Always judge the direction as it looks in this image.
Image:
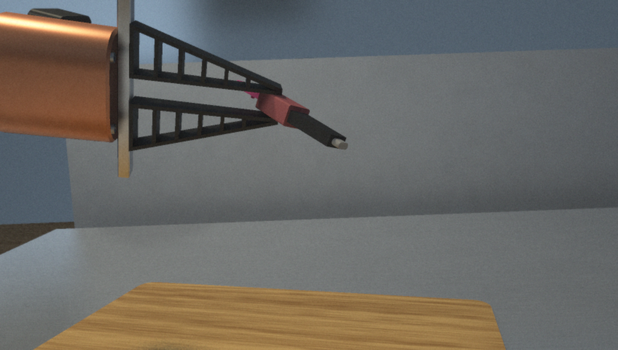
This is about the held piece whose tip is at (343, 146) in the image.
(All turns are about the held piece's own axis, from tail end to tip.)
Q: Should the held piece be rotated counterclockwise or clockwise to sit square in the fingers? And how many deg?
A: counterclockwise, 13°
